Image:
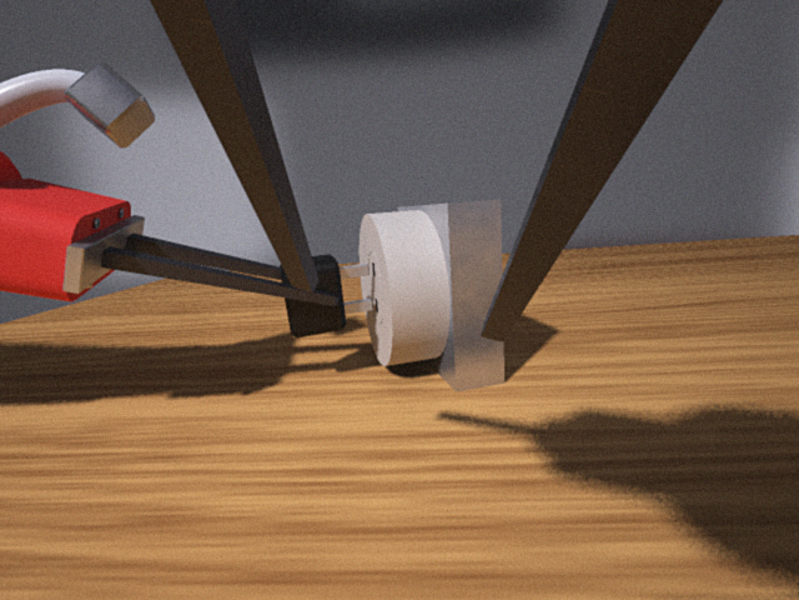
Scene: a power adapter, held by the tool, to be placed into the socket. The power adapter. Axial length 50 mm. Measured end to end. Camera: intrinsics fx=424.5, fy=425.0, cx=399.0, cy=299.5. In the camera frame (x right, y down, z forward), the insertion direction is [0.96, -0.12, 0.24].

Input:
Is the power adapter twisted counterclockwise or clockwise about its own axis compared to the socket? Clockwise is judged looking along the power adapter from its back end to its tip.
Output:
Clockwise
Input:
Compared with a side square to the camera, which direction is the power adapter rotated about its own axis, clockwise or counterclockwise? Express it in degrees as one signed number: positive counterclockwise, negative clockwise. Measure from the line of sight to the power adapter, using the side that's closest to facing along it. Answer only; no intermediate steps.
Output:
-18.6
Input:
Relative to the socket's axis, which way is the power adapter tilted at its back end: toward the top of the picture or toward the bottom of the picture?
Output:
Down
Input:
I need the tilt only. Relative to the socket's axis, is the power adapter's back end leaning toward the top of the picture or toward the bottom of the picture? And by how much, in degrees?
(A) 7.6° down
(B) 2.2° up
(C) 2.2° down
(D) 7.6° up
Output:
C
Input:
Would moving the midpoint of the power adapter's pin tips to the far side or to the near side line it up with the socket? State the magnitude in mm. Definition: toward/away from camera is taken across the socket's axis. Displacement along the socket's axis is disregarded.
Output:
Can't tell exactly from this view: probably between 9.0 mm to the near side and 8.0 mm to the far side. A closer look or another angle would help.
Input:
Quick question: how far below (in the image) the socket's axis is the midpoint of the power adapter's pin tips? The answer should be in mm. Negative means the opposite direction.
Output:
-0.8
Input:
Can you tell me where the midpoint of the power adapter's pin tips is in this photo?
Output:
[370, 286]
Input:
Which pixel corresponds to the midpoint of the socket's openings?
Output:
[375, 287]
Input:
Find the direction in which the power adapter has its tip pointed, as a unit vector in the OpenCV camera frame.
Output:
[0.96, -0.16, 0.23]
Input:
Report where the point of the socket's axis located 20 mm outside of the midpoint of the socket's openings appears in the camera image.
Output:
[342, 291]
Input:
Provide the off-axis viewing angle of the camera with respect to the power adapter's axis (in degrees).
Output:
80.2
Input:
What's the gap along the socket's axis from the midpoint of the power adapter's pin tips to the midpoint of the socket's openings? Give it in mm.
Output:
2.9 mm
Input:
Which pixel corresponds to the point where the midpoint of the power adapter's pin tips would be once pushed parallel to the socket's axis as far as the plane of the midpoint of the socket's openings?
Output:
[375, 286]
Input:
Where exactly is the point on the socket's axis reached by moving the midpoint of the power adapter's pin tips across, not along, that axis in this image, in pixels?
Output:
[370, 288]
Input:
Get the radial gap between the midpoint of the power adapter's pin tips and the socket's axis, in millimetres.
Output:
0.9
